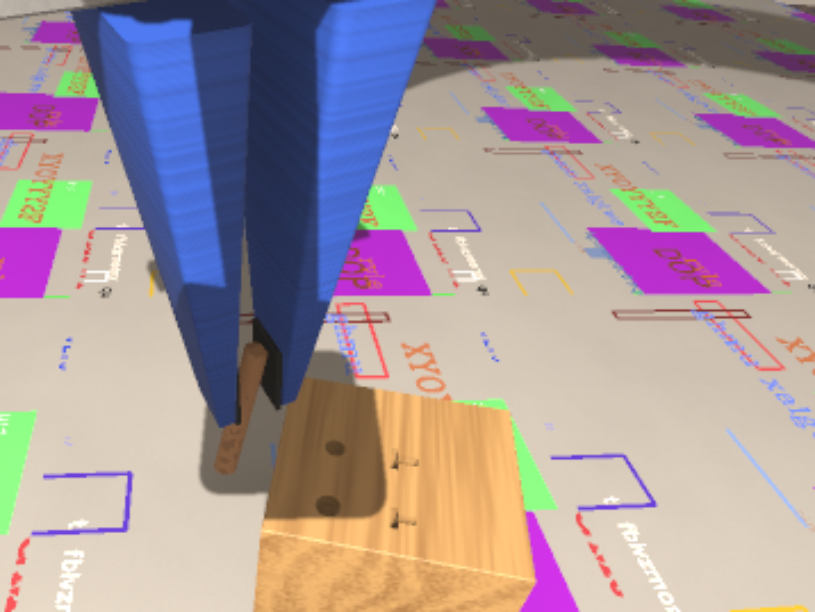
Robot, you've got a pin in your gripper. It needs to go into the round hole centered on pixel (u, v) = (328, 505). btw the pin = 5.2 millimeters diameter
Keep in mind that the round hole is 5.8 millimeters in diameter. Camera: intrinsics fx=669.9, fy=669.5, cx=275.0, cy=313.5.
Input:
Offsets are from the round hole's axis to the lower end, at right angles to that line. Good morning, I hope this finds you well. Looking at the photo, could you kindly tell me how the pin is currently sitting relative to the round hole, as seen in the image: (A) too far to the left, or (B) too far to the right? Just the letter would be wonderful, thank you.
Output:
A
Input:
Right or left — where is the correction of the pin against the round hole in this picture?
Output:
Right
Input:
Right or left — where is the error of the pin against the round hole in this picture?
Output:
Left
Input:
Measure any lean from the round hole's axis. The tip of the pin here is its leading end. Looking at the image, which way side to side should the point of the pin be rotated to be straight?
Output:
Right
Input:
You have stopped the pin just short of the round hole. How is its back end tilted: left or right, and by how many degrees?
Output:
Right, 8.7°
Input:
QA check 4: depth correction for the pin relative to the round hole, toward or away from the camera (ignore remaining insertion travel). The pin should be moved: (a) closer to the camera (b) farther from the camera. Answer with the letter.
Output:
a
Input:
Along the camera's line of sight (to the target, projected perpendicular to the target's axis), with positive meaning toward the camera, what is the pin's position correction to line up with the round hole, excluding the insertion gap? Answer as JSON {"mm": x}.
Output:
{"mm": 5}
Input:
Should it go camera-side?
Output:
Yes.
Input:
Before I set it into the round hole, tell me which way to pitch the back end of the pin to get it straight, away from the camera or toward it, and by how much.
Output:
Toward the camera by 8.6°
